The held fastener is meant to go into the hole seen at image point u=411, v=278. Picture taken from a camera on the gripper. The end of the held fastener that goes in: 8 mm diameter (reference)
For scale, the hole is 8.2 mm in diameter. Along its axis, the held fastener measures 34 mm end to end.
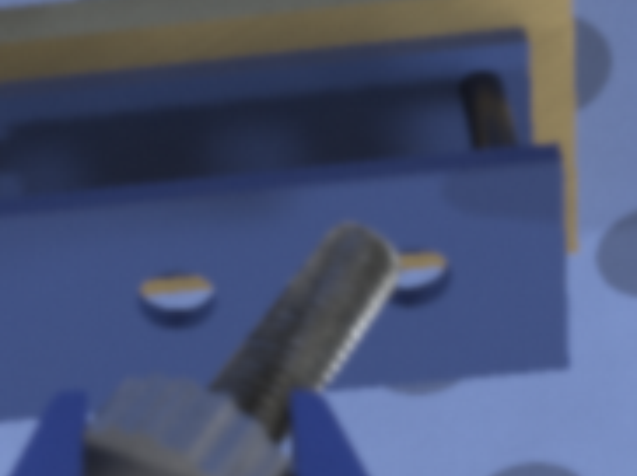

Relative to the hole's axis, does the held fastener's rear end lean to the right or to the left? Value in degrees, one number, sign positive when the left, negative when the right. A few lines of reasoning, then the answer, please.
Tip at (364, 254)
20 mm back along its center line: (257, 399)
If it were straight, that would be at (386, 423)
The difference has a component of 125.7 px to the left
At about 11.84 px/mm, that's 125.7 / 11.84 = 10.6 mm
Its rear end leans asin(10.6 / 20) = 32° that way, so its tip points to the right
So: 32
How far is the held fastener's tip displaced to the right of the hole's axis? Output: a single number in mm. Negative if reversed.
-4.2
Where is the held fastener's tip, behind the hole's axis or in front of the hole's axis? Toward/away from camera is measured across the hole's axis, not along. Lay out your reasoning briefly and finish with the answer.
Tip at (364, 254), hole at (411, 278)
Gap along the axis ≈ 9.6 mm
Pushed straight in, it lands at (356, 185)
Its miss has a component of 98.4 px toward the viewer
Scale that way ≈ 7.47 px/mm
Offset = 98.4 / 7.47 = 13.2 mm
So: in front
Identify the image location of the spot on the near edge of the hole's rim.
(407, 248)
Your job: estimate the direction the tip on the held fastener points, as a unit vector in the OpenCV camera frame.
[0.53, -0.45, 0.72]
